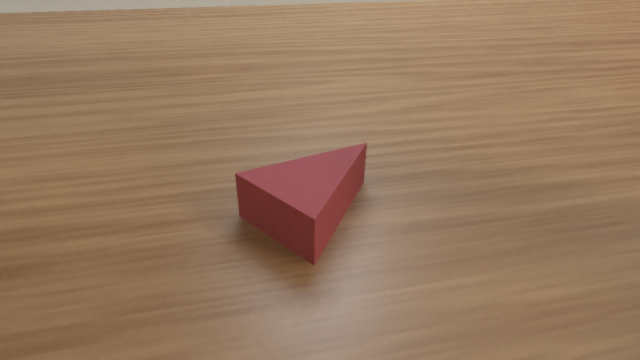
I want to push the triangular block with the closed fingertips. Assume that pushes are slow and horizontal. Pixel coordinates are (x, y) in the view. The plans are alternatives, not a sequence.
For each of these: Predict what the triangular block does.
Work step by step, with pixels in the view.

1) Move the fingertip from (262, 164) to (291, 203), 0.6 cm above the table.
Center of mass: (307, 197)
Looking along the push, its line passes 0.5 cm right of the center of mass.
Pushing on the right turns it counterclockwise.
Answer: It slides, and turns counterclockwise by about 25° (seen from above).

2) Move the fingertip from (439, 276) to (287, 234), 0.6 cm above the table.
Center of mass: (307, 197)
Looking along the push, its line passes 2.0 cm left of the center of mass.
Pushing on the left turns it clockwise.
Answer: It slides, and turns clockwise by about 40° (seen from above).

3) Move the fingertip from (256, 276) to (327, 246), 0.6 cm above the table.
Center of mass: (307, 197)
Looking along the push, its line passes 2.6 cm right of the center of mass.
Pushing on the right turns it counterclockwise.
Answer: It slides, and turns counterclockwise by about 20° (seen from above).

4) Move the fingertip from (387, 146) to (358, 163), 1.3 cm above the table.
Center of mass: (307, 197)
The line of the push goes through the center of mass.
That leaves almost no lever to turn it.
Answer: It slides along with almost no turn.

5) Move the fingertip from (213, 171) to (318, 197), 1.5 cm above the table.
Center of mass: (307, 197)
Looking along the push, its line passes 0.4 cm right of the center of mass.
The fingertip meets that side 41° from head-on, so it slides along it, and the force ends up right of the center of mass.
That turns it counterclockwise.
Answer: It slides, and turns counterclockwise by about 40° (seen from above).
